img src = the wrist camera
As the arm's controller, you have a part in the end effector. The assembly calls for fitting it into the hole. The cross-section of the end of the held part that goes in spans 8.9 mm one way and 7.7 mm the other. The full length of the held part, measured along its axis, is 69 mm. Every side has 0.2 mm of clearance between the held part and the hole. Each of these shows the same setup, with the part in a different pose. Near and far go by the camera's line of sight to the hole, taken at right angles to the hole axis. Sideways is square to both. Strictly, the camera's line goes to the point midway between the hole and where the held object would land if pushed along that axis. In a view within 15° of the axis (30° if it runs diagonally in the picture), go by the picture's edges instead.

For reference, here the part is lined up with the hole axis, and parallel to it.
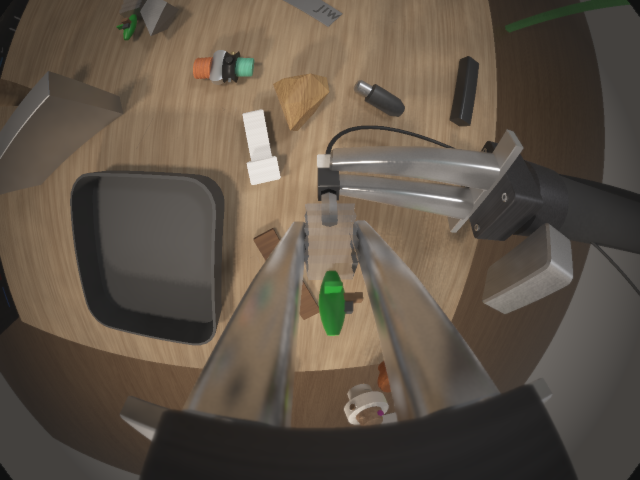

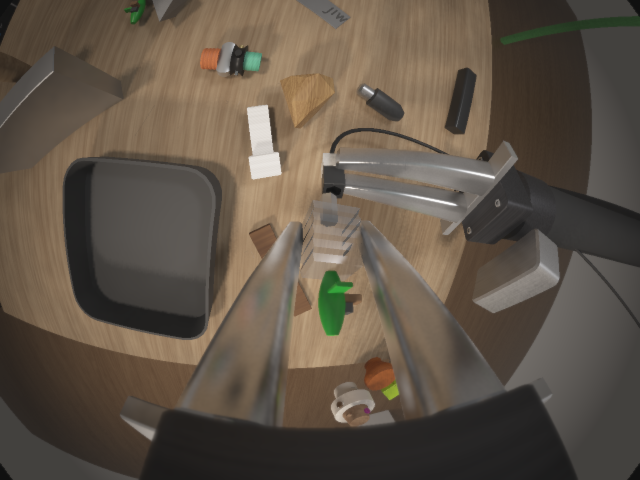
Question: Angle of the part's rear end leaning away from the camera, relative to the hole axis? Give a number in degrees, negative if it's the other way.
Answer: 0
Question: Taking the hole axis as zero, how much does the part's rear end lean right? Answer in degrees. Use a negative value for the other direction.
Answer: 0
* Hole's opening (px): (333,191)

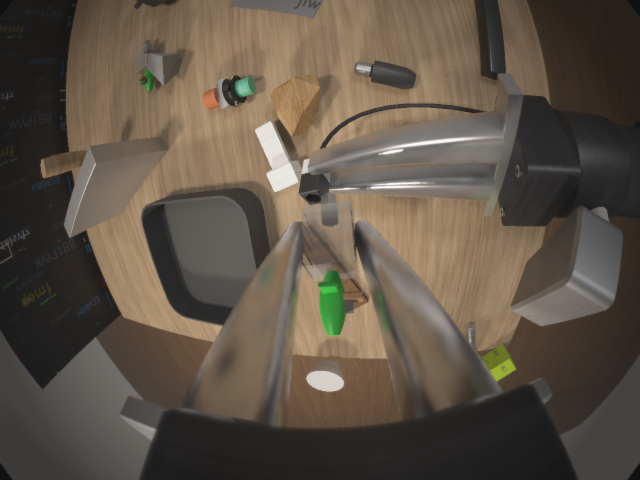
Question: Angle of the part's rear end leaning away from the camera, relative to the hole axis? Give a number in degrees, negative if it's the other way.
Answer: -6
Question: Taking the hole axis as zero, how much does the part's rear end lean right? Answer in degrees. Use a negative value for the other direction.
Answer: 6
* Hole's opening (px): (313,198)

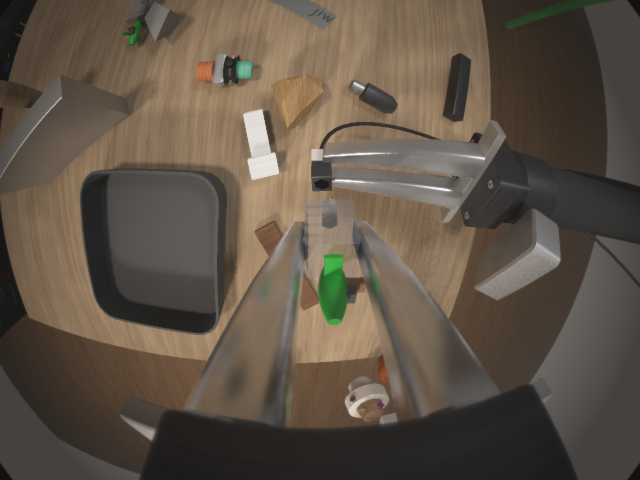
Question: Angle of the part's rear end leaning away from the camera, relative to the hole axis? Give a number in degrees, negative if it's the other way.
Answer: -18
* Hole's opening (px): (321,184)

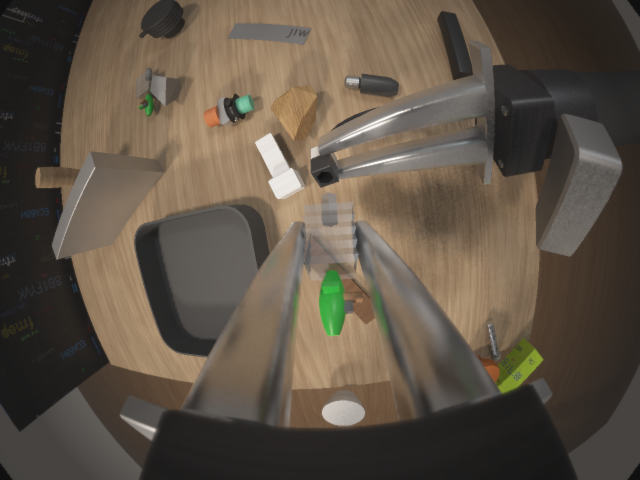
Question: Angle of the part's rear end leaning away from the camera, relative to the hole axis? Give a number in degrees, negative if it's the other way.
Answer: 8
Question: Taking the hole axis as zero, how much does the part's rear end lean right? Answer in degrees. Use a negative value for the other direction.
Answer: -1
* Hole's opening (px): (325,177)

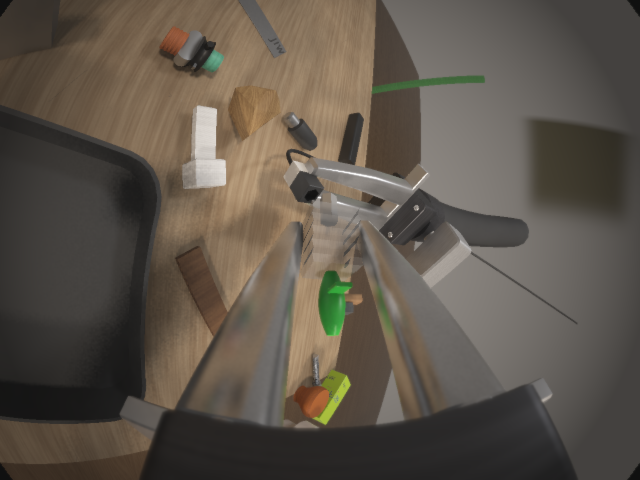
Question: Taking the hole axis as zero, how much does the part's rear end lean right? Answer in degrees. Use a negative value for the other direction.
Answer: -25
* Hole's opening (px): (311,195)

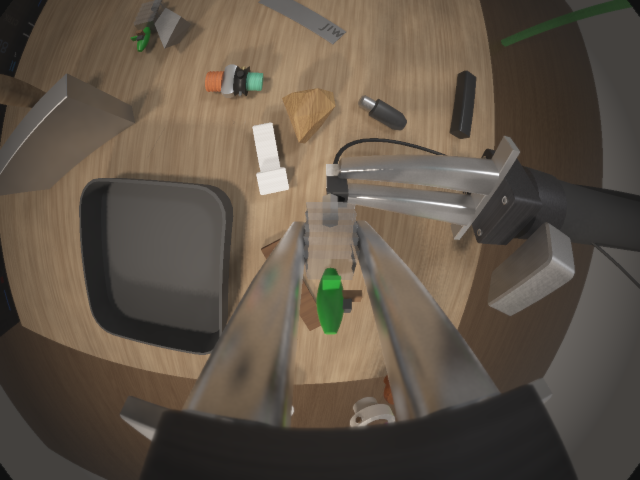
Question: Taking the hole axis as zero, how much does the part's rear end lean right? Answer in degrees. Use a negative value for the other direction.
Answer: -2
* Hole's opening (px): (337,200)

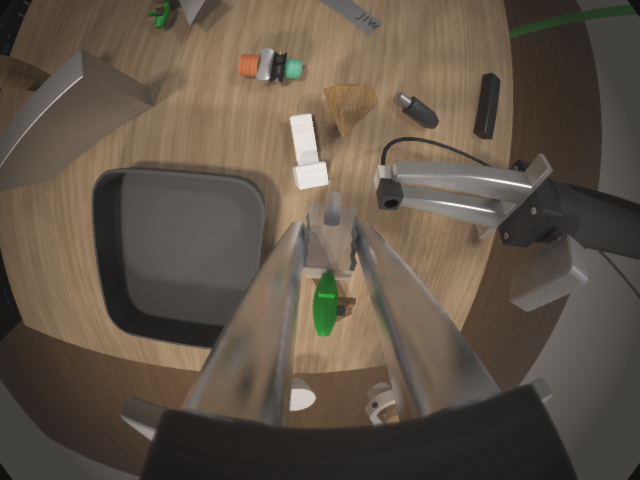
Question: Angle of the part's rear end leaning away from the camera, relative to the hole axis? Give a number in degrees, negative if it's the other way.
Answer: 6
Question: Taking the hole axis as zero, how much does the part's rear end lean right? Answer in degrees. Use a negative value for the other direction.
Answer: -7
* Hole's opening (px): (391,203)
